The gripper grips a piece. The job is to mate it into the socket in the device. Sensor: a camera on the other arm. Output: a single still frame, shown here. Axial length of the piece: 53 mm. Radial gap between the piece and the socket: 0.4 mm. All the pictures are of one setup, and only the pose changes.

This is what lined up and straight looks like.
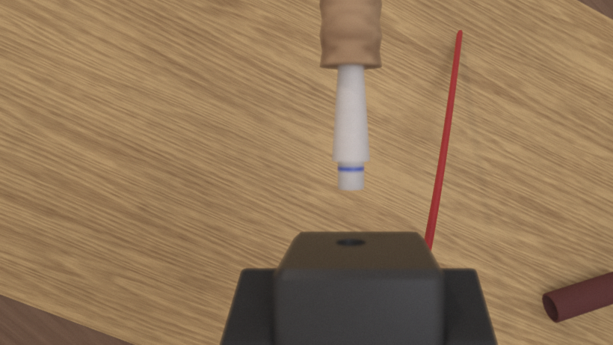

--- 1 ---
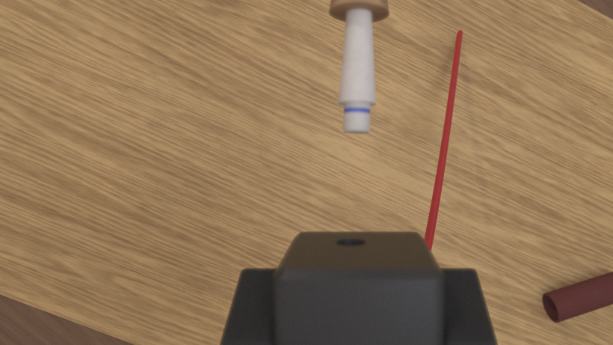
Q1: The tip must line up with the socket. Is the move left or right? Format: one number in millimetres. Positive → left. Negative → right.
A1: 1.1
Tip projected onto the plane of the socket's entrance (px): [356, 242]

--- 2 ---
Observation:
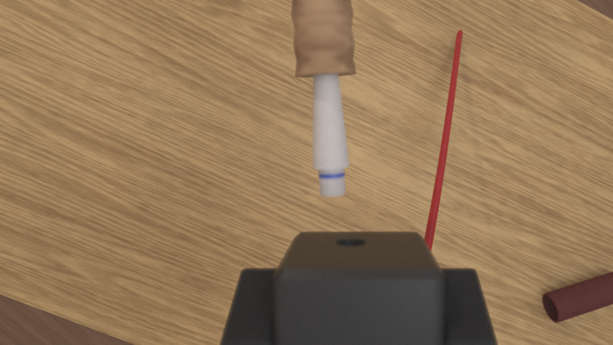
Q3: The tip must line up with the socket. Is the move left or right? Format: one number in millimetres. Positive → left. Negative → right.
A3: -3.8
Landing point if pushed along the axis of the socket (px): [332, 239]

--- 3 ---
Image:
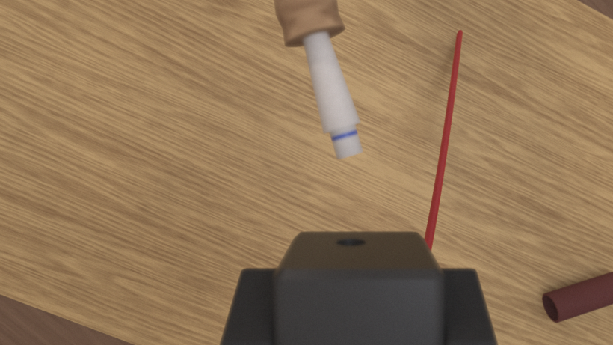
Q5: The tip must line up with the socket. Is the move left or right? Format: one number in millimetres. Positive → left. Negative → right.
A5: -0.1
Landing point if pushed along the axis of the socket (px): [350, 244]

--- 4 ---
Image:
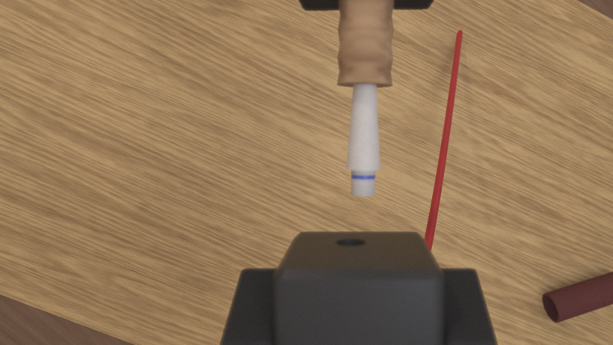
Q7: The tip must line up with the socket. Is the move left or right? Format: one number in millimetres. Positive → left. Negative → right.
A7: 2.6
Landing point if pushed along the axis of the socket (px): [362, 230]

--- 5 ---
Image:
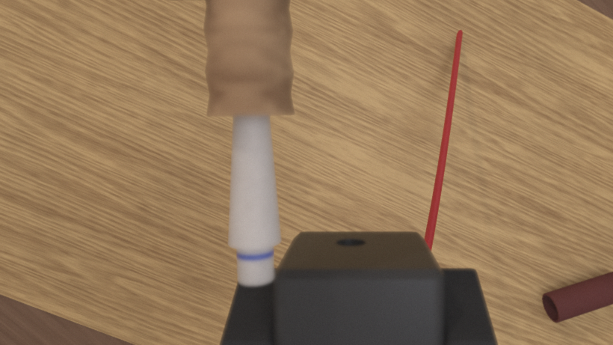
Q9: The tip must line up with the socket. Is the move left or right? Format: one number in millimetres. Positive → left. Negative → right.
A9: -16.5
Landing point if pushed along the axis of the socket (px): [256, 285]

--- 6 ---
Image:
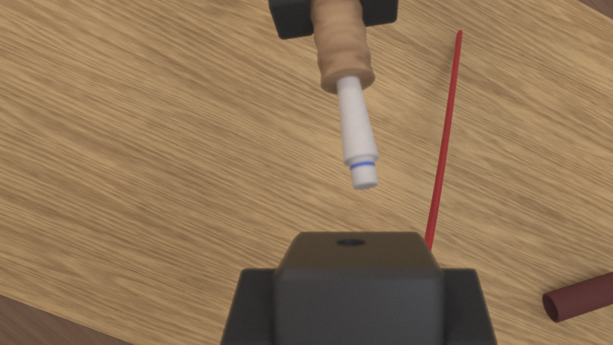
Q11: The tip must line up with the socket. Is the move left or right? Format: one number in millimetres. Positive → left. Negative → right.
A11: 3.1
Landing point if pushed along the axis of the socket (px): [365, 238]

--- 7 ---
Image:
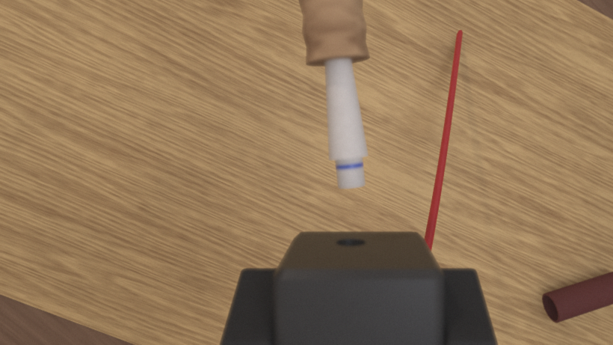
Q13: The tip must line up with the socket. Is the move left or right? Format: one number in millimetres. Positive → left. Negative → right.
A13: 0.2
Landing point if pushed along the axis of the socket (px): [351, 246]
